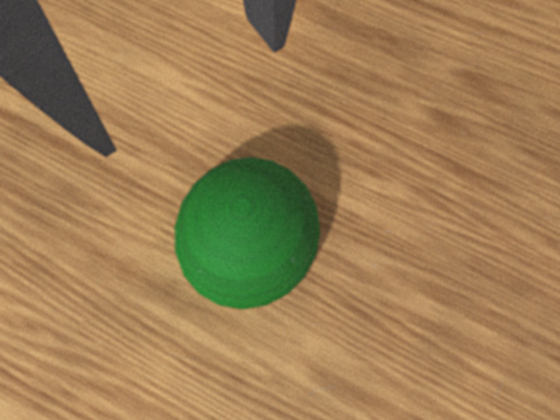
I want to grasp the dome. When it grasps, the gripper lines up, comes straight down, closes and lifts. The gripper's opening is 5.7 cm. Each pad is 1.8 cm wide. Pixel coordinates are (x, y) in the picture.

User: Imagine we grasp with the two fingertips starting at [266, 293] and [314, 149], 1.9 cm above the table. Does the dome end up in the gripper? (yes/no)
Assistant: no
